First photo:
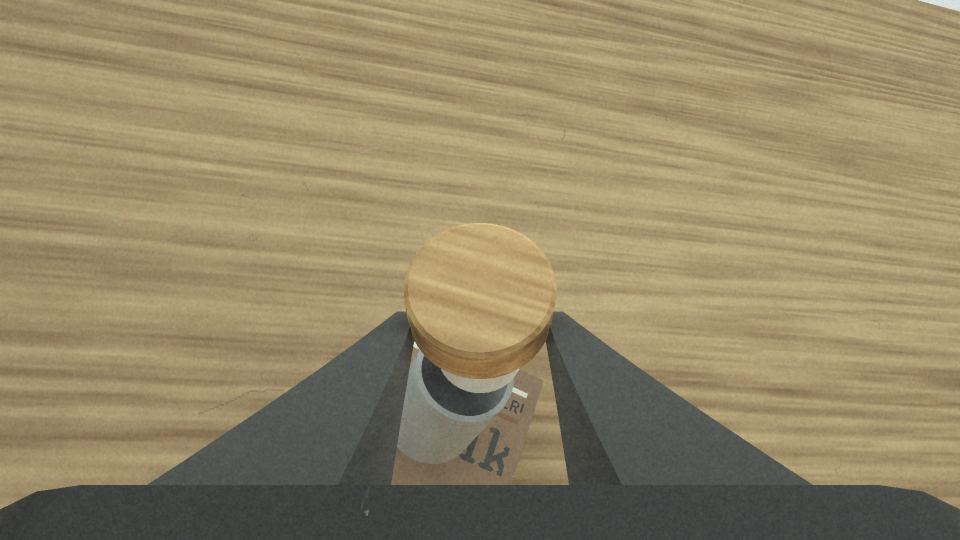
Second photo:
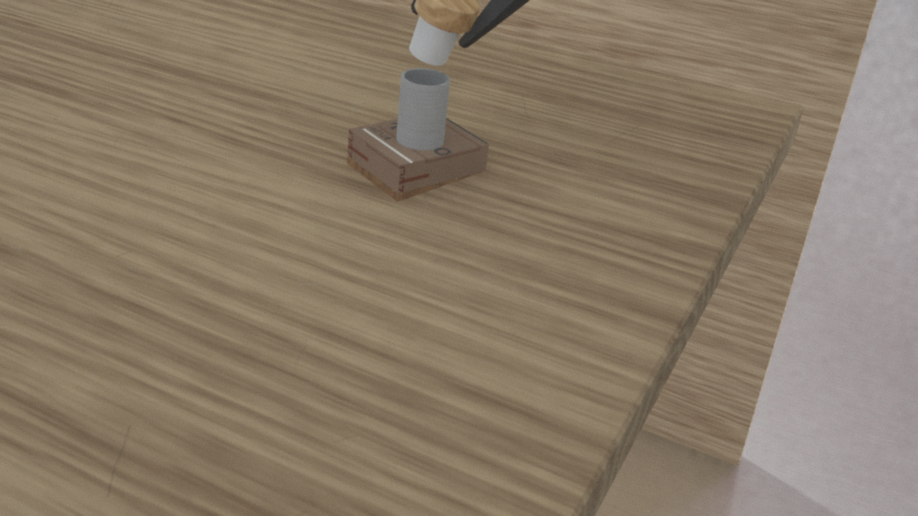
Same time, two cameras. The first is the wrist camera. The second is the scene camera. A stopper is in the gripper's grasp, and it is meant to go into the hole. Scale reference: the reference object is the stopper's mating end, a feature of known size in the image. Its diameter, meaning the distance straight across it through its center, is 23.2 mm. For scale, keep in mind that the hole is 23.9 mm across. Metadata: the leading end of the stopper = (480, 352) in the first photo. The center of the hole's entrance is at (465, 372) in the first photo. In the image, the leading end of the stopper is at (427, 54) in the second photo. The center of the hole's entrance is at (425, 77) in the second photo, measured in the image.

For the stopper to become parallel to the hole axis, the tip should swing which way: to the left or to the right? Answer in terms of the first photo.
left

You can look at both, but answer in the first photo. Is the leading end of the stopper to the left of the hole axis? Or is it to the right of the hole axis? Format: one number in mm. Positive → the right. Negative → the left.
0.0

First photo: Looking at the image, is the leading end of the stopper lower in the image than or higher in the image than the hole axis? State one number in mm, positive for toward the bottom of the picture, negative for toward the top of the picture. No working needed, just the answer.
0.0
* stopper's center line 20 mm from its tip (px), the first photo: (480, 318)
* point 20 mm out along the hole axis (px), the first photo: (488, 341)
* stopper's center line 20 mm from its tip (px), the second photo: (440, 22)
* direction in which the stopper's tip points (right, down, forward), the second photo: [-0.37, 0.72, 0.59]
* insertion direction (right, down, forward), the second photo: [-0.10, 0.85, 0.52]
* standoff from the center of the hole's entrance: 13.3 mm
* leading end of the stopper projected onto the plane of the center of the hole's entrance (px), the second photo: (425, 77)
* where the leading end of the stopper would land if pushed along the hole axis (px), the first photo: (465, 372)
